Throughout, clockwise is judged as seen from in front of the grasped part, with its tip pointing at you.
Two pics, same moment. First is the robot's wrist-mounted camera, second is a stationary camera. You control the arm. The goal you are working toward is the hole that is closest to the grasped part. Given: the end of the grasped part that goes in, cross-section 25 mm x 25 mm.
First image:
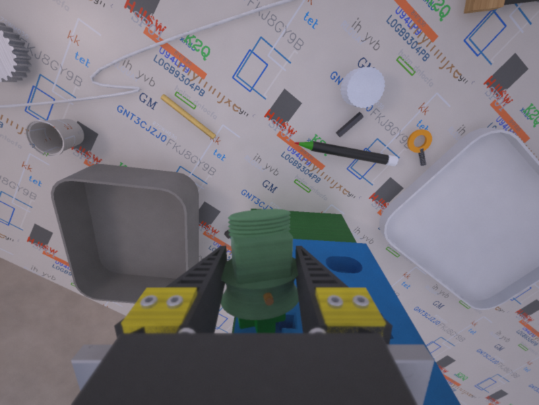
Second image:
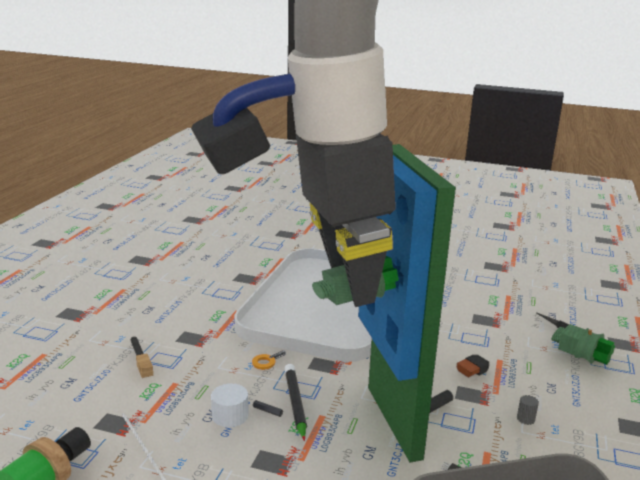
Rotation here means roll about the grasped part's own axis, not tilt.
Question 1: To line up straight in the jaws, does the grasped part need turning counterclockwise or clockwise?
counterclockwise
